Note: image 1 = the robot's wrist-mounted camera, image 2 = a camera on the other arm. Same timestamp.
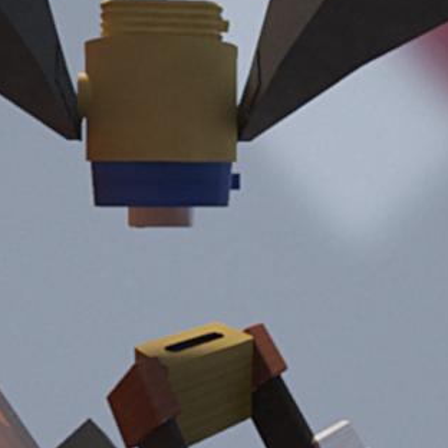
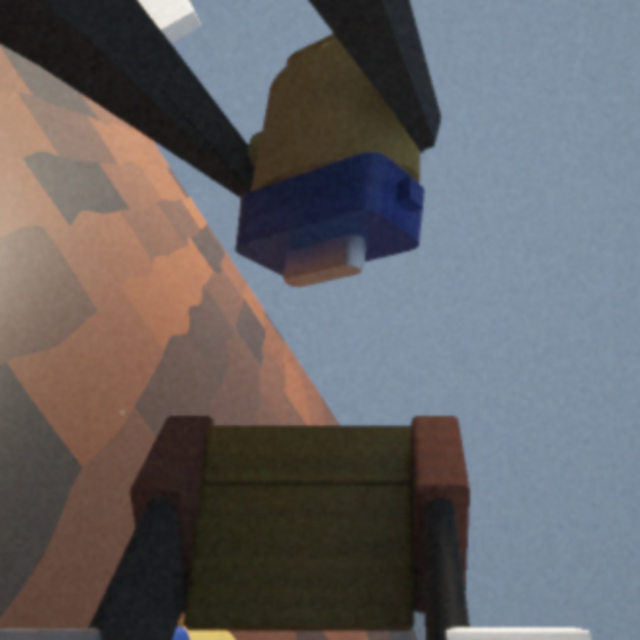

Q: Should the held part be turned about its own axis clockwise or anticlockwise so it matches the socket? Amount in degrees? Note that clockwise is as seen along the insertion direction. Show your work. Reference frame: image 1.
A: Across its leading end, its midline runs from (129,227) to (193,226)
Matched to the socket, that would run from (134,229) to (187,225)
So it's rolled about 34° clockwise
Answer: Anticlockwise, 34 degrees
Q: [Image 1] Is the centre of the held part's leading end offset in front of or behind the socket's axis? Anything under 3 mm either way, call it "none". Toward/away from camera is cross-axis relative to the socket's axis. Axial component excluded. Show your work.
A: Image 1: leading end at (162,226), socket at (195,341)
Image 2: leading end at (322,276), socket at (314,431)
Let g be the gap along the axis, d the offset away from image 1's camera, and s the offset to the right in image 1
s ≈ -8.9 mm
In image 1 it looks 30.6 mm out along the axis: 0.92 g + 0.38 d + 0.01 s = 30.6
In image 2 it looks -0.1 mm across the axis (right is positive): 0.68 d + 0.74 s = -0.1
Solving: g = 29.4 mm, d = 9.5 mm
Answer: Behind
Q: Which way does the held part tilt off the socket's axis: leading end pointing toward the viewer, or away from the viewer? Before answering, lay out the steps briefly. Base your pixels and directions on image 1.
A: If it were straight, the held part would be seen about 80° from end-on
It's seen about 84° from end-on
Its back end leans 84 - 80 = 4° away from the viewer, so its leading end points toward the viewer
Answer: Toward
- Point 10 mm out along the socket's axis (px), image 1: (195,305)
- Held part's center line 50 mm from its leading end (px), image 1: (162,40)
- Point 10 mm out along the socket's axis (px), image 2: (318,364)
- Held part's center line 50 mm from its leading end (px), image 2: (343,76)
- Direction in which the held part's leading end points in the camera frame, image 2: [-0.04, 0.86, -0.51]
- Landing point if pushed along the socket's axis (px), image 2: (313,440)
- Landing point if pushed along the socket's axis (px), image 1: (162,328)
